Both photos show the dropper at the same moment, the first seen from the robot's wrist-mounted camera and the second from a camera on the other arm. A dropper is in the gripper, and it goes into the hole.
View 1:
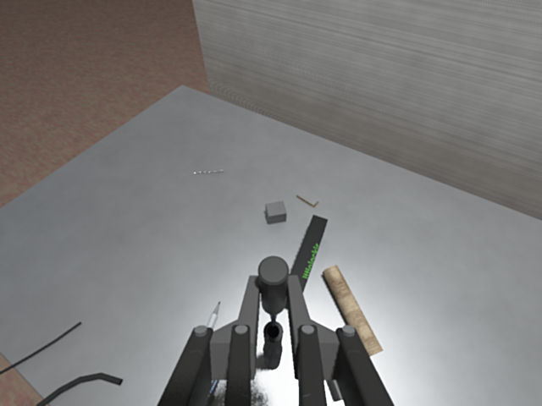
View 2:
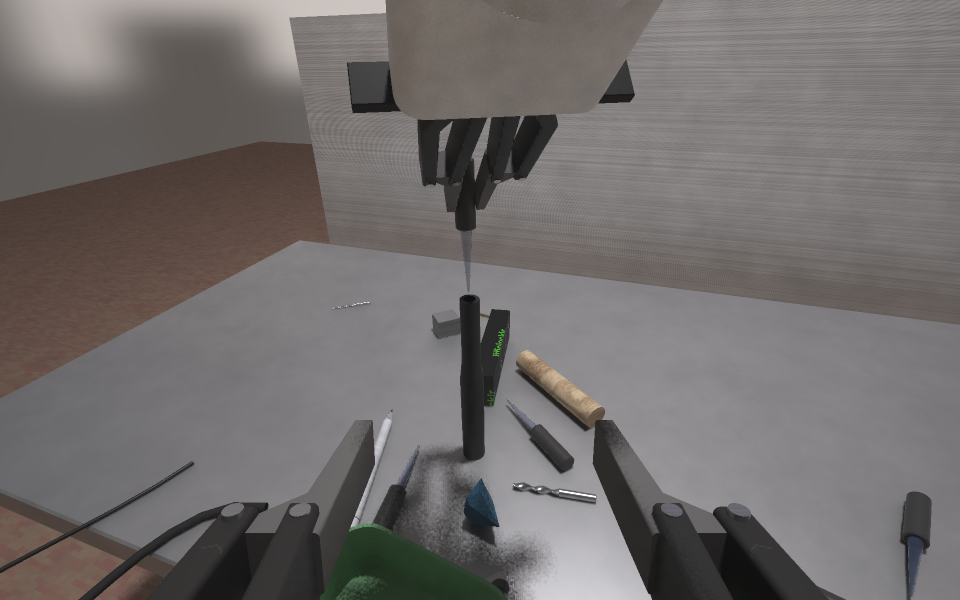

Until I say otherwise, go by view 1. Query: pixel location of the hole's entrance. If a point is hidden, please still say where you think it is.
(273,331)
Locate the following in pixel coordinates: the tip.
(273,325)
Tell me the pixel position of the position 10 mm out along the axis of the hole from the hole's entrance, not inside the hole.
(273,328)
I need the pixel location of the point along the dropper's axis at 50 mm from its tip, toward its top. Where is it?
(273,303)
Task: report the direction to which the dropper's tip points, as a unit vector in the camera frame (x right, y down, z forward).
[0.01, 0.61, 0.79]
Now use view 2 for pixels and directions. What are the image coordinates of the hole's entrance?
(469,298)
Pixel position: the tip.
(468,291)
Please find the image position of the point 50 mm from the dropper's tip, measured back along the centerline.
(465,228)
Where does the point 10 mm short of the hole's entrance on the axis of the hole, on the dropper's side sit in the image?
(469,286)
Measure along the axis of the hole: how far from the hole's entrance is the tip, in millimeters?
4 mm
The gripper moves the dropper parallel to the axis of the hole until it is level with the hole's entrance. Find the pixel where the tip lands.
(468,296)
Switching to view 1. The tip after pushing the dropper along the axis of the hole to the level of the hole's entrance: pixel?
(273,326)
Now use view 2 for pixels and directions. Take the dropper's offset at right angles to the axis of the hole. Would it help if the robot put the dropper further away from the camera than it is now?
No
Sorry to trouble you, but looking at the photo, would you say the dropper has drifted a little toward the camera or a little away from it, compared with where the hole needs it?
away
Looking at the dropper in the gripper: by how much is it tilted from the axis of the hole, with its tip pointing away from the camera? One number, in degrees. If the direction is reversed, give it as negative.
-1.1
